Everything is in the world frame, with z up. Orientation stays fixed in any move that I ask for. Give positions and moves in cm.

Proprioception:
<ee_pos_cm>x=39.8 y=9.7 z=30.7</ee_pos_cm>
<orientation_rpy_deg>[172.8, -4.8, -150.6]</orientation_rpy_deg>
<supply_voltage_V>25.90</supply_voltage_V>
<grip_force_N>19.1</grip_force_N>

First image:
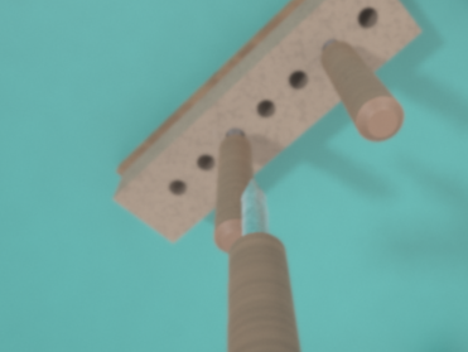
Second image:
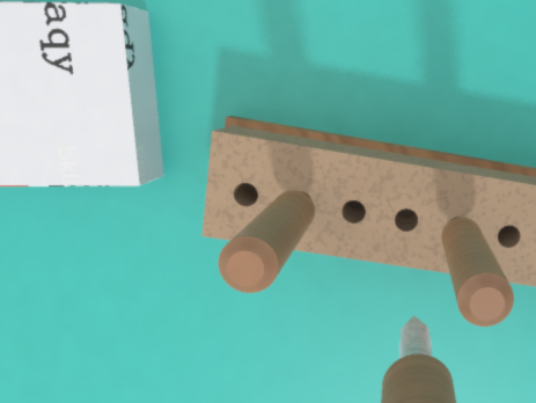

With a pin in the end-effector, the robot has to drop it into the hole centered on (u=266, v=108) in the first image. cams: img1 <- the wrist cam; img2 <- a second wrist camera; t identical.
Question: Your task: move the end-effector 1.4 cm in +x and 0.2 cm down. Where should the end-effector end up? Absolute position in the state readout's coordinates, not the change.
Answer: x=41.2 y=9.7 z=30.5
